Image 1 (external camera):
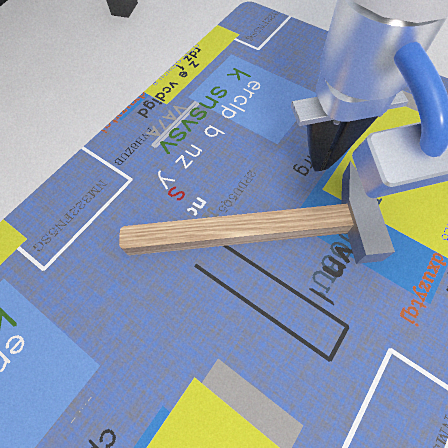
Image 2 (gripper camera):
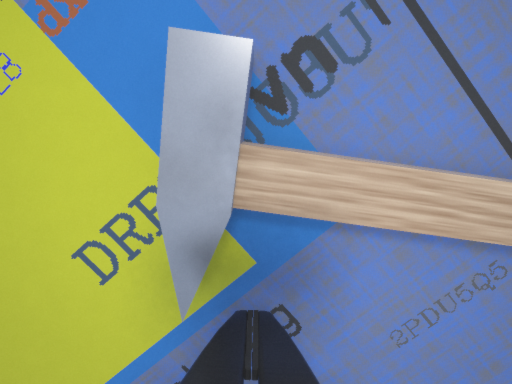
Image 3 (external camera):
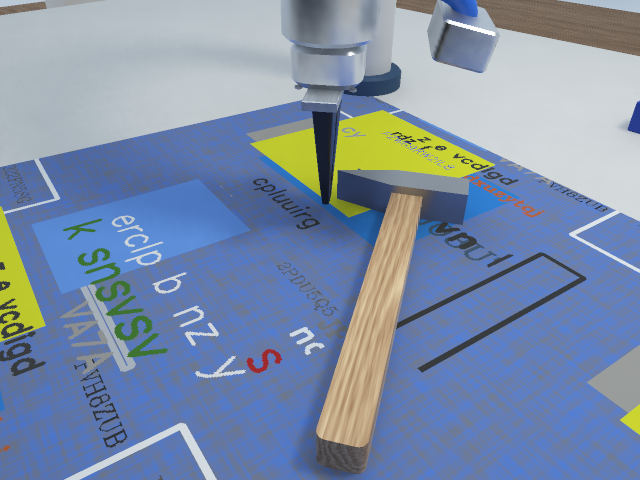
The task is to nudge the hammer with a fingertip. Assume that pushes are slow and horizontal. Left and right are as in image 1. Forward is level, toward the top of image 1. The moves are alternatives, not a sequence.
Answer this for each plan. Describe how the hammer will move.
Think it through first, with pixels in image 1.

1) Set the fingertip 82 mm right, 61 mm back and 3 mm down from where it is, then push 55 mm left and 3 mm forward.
Center of mass: (346, 220)
Path: (414, 222) to (355, 220)
Looking along the push, its line passes 2 mm right of the center of mass.
That leaves almost no lever to turn it.
Answer: It slides along with almost no turn.

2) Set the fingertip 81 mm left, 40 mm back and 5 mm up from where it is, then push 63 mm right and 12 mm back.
Center of mass: (346, 220)
Path: (243, 201) to (309, 211)
Looking along the push, its line passes 1 mm left of the center of mass.
The fingertip meets that side 74° from head-on, so it slides along it, and the force ends up right of the center of mass.
That turns it counterclockwise.
Answer: It slides, and turns counterclockwise by about 5° (seen from above).

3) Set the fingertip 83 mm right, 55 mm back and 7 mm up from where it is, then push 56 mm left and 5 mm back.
Center of mass: (346, 220)
Path: (419, 211) to (360, 217)
Looking along the push, its line passes 2 mm left of the center of mass.
That leaves almost no lever to turn it.
Answer: It slides along with almost no turn.
